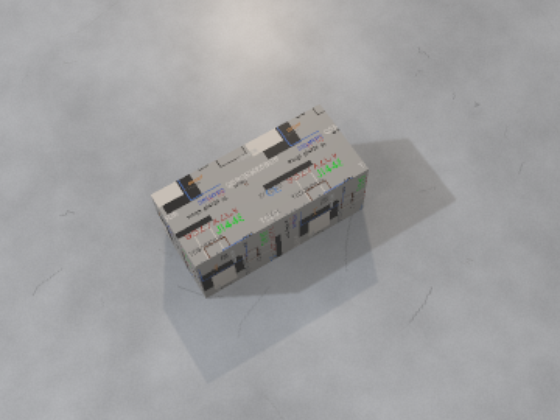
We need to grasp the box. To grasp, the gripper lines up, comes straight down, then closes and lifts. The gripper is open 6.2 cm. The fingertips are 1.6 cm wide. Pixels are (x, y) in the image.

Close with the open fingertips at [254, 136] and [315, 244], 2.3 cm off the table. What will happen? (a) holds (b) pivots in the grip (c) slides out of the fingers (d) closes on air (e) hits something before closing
a
